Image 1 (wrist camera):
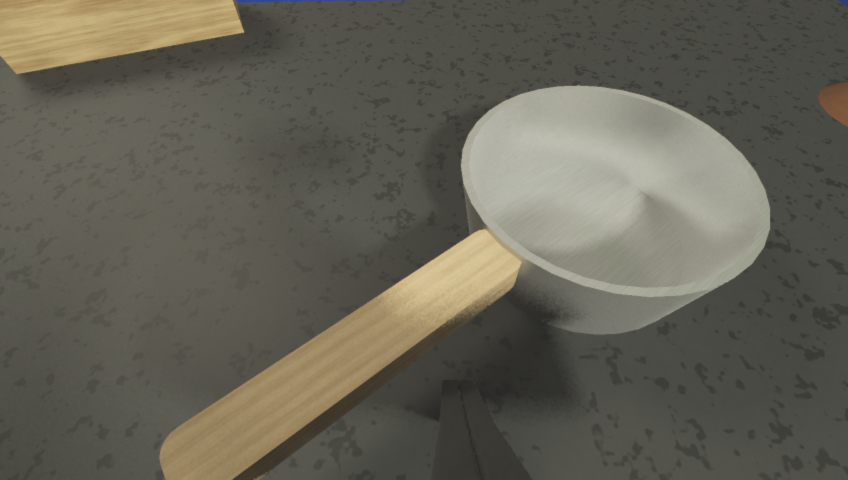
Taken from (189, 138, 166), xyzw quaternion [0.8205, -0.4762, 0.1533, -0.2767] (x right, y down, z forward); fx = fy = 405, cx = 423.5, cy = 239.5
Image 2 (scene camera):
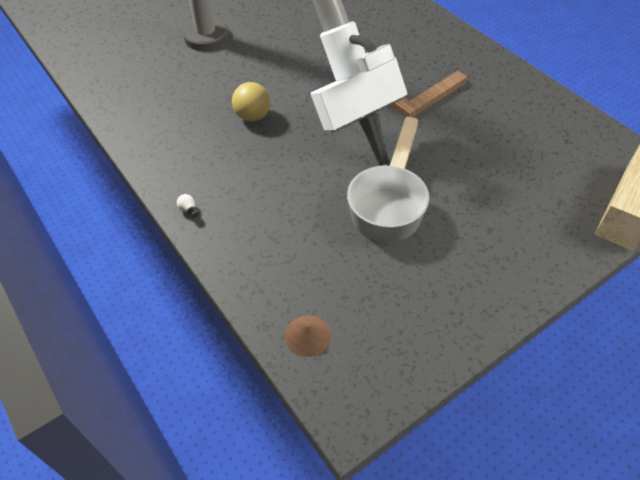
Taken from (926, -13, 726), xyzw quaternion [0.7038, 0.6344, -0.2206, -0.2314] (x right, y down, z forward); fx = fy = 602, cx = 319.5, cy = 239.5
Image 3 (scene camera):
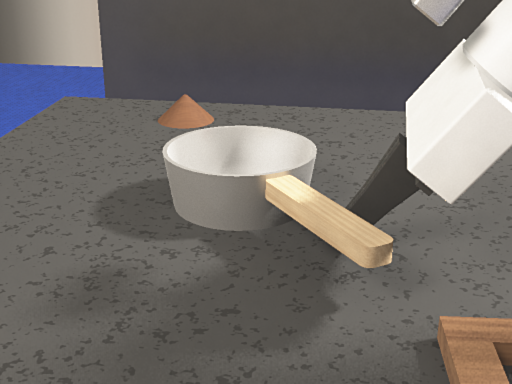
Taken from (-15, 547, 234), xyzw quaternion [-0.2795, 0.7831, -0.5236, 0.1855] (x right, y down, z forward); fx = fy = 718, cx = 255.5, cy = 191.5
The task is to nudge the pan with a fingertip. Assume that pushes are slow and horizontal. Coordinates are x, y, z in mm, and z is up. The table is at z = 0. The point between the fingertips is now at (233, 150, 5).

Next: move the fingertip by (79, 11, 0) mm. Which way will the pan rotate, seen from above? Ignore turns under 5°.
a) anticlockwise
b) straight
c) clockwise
c
